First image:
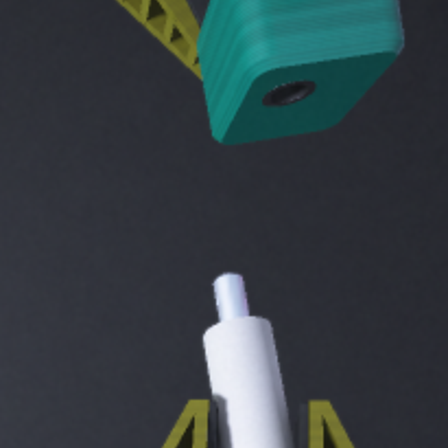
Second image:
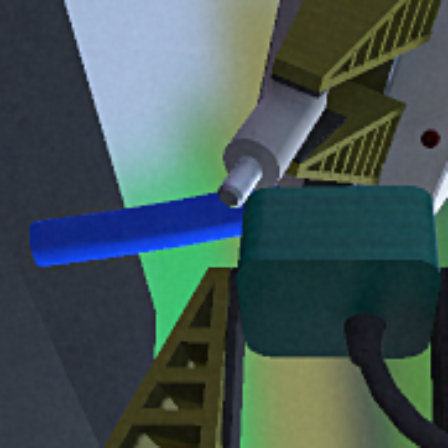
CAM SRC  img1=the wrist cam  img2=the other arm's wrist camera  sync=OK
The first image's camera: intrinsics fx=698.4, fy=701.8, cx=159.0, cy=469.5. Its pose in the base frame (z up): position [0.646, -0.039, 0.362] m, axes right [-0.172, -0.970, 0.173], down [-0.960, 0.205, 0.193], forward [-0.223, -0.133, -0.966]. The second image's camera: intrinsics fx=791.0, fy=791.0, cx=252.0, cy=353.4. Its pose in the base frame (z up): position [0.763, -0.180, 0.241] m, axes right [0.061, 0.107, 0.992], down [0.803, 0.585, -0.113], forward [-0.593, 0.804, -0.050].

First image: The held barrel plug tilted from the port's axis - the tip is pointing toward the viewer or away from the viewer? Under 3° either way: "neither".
away

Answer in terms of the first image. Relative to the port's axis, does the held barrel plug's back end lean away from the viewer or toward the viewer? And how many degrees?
toward, 19°

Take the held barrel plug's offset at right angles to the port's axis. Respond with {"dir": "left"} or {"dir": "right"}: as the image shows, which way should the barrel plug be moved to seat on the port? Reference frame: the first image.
{"dir": "right"}

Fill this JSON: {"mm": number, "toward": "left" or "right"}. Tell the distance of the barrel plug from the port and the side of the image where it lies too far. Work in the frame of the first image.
{"mm": 15.0, "toward": "left"}

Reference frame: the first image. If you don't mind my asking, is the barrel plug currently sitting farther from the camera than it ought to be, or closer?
farther

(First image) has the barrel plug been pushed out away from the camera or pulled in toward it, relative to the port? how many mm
pushed out away from the camera, 21.5 mm

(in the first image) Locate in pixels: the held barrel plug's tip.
(227, 277)

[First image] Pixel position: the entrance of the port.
(288, 93)

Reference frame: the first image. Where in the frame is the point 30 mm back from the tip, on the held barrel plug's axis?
(254, 432)

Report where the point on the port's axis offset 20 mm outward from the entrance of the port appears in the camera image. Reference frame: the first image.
(312, 230)

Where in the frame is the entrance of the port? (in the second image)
(363, 249)

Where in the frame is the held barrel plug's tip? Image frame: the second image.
(228, 198)

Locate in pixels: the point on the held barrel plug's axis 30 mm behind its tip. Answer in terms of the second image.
(286, 114)

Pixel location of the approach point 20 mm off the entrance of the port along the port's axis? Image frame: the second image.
(362, 168)

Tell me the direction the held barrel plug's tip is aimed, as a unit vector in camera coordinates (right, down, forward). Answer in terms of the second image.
[-0.39, 0.71, -0.58]

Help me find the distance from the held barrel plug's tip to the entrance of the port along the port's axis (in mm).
20.8 mm

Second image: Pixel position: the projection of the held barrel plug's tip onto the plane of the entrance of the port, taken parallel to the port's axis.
(218, 280)

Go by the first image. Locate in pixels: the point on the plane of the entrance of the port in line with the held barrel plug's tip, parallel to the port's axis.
(206, 163)
